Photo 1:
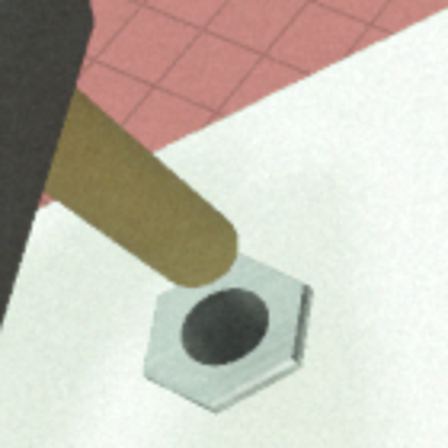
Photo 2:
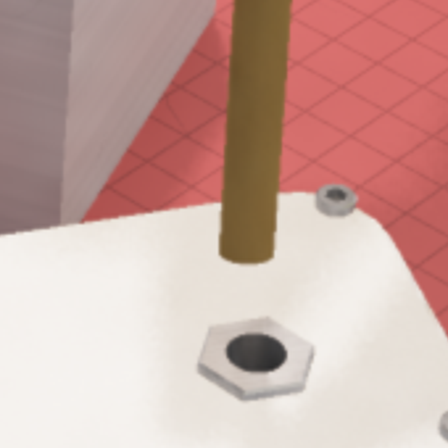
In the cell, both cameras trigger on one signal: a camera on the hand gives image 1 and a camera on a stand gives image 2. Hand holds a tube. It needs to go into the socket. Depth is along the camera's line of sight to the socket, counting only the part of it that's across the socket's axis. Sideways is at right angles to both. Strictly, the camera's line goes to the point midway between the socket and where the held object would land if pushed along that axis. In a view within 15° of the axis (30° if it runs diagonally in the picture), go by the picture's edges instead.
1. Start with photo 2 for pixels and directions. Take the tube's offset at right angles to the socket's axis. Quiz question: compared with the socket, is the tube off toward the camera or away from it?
Away from it

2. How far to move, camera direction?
0.6 mm toward the camera.

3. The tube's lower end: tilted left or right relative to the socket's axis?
Right

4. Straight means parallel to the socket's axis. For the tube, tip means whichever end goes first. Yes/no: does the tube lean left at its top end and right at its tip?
yes

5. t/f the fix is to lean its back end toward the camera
true

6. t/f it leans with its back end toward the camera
false
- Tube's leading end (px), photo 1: (196, 248)
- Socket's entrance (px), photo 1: (225, 326)
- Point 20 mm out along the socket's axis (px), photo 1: (138, 215)
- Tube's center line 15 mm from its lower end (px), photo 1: (136, 201)
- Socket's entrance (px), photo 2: (256, 353)
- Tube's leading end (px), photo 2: (246, 253)
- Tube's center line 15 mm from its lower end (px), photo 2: (253, 134)
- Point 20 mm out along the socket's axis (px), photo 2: (272, 223)
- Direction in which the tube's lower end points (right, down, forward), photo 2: [0.01, 0.85, 0.53]
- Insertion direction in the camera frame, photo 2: [0.00, 0.67, 0.74]
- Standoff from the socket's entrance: 14.6 mm
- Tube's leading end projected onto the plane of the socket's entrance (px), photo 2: (235, 347)
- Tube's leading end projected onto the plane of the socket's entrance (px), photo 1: (256, 327)

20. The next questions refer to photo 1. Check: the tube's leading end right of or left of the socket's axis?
Right
